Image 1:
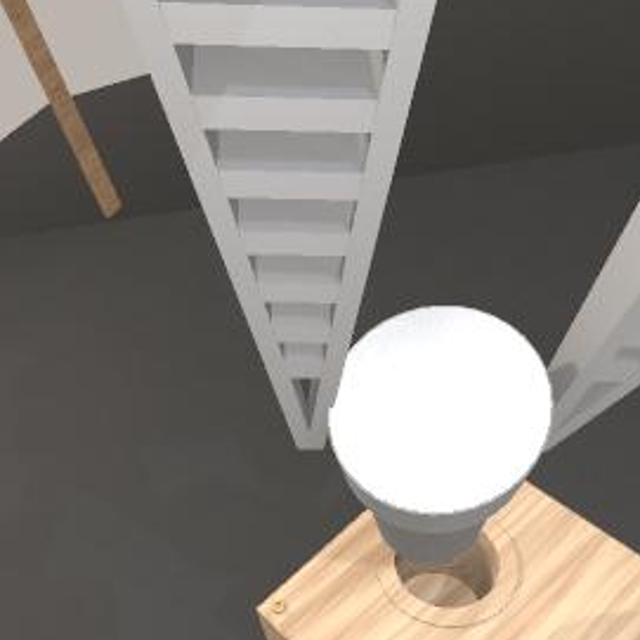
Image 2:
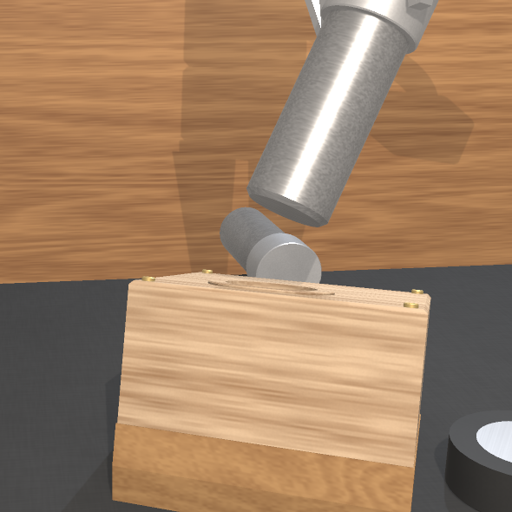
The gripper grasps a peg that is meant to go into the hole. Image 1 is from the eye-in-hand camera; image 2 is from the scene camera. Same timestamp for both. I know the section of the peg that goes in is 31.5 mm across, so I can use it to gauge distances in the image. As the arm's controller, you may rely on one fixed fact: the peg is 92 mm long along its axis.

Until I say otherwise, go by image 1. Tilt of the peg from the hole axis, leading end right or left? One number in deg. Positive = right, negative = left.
0.1

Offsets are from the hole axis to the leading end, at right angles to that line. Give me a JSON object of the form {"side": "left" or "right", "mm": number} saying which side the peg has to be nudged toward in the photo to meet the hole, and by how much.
{"side": "right", "mm": 7.7}

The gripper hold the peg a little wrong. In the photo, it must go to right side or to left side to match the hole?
Right side

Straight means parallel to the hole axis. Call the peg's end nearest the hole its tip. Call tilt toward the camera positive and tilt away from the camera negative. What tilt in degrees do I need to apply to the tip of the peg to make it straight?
+21.1°

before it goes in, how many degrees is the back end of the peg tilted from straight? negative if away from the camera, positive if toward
+21.1°

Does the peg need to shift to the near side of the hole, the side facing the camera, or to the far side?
near

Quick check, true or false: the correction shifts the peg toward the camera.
True

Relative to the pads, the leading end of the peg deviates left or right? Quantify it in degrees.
16.3° right

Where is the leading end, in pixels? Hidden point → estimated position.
(428, 511)

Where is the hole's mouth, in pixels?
(446, 561)

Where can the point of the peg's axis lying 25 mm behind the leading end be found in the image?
(430, 493)

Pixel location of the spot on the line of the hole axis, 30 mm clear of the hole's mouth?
(456, 513)

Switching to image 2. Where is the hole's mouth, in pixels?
(271, 285)

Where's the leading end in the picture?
(284, 210)

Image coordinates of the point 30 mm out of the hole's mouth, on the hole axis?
(278, 204)

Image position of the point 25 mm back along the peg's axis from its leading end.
(313, 148)

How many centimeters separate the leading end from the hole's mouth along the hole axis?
2.76 cm

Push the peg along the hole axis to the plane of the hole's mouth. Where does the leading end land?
(277, 287)

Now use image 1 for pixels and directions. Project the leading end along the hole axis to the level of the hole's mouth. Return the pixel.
(422, 555)
